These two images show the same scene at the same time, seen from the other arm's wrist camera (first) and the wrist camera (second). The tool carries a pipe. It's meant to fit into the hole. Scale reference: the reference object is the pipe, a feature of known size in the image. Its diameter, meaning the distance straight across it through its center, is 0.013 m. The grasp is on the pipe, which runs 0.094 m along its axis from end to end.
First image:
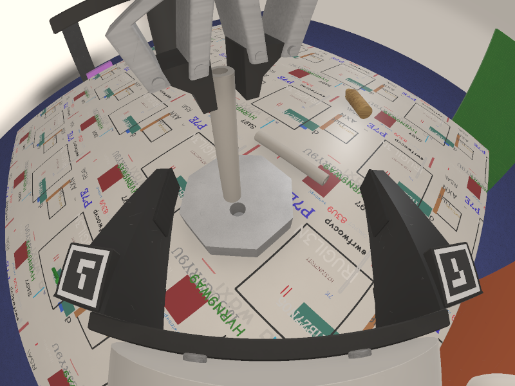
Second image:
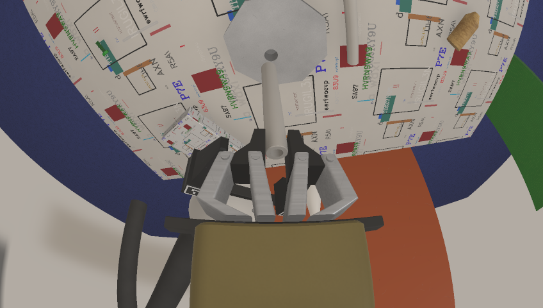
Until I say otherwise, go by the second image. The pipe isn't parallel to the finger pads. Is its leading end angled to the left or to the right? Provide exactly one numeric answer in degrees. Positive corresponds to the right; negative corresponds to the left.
-2
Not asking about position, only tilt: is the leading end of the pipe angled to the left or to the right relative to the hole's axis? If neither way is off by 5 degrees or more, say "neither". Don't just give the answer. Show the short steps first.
Leading end at (268, 68)
50 mm back along its center line: (272, 103)
If it were straight, that would be at (269, 103)
The difference has a component of 2.7 px to the right
At about 1.42 px/mm, that's 2.7 / 1.42 = 1.9 mm
Its tail end leans asin(1.9 / 50) = 2° that way, so its leading end points to the left
Final answer: neither
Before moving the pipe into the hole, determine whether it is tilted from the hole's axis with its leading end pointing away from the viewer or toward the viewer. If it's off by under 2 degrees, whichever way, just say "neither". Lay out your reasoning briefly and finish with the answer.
If it were straight, the pipe would be seen about 29° from end-on
It's seen about 30° from end-on
Its tail end leans 30 - 29 = 1° away from the viewer, so its leading end points toward the viewer
Final answer: neither
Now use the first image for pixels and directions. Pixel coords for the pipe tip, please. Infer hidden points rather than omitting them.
(232, 195)
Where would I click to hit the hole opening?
(237, 209)
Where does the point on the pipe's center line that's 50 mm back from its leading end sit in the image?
(226, 143)
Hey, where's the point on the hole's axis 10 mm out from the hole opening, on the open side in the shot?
(236, 202)
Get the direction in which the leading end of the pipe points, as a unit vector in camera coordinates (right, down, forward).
[-0.02, 0.58, 0.82]
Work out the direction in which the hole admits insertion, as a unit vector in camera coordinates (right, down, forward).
[0.01, 0.56, 0.83]
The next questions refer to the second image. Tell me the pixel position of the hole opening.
(271, 55)
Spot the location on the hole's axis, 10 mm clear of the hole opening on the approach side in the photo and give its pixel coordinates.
(271, 59)
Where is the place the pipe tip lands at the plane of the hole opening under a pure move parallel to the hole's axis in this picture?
(268, 56)
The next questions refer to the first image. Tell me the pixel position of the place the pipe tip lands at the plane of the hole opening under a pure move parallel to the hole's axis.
(235, 211)
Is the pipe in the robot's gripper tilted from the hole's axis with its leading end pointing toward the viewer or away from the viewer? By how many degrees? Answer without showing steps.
Toward, 1 degree
